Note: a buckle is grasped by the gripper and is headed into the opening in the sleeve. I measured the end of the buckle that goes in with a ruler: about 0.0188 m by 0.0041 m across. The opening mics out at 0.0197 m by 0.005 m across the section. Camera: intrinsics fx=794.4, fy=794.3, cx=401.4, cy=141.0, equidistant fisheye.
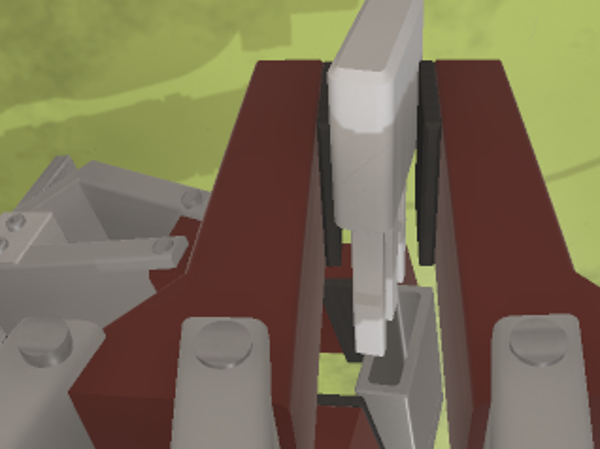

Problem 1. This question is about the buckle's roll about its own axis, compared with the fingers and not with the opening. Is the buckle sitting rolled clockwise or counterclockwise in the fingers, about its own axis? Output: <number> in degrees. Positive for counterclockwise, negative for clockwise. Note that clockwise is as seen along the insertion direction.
-12
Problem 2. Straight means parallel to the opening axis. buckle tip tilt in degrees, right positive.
-6
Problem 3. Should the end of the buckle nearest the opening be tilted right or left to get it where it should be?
right
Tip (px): (381, 311)
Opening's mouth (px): (395, 335)
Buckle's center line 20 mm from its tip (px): (380, 210)
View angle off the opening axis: 40 degrees
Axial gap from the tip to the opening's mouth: 9.1 mm
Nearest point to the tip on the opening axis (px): (389, 297)
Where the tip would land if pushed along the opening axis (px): (387, 349)
